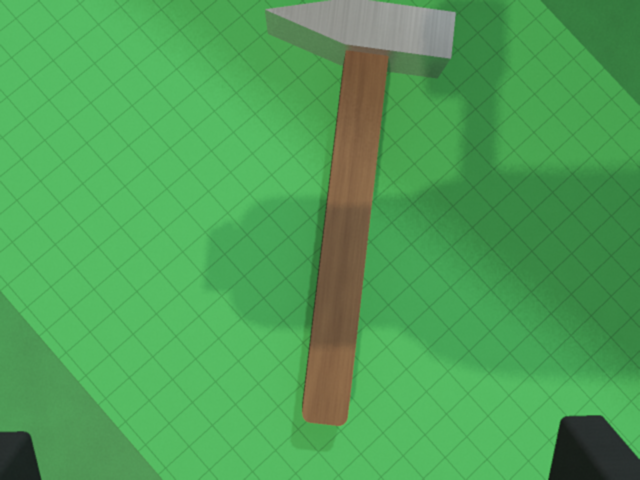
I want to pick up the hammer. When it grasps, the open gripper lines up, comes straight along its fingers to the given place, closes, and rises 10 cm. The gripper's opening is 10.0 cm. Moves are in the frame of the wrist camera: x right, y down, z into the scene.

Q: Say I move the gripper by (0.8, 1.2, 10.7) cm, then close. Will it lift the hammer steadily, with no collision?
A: No.

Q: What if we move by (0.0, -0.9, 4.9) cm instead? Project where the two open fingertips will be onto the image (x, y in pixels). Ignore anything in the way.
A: (135, 365) and (475, 358)

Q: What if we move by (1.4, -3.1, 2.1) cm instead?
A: (153, 301) and (568, 294)

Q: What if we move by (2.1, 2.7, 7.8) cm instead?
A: (226, 446) and (506, 437)

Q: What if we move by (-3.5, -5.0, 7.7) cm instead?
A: (65, 227) and (352, 224)
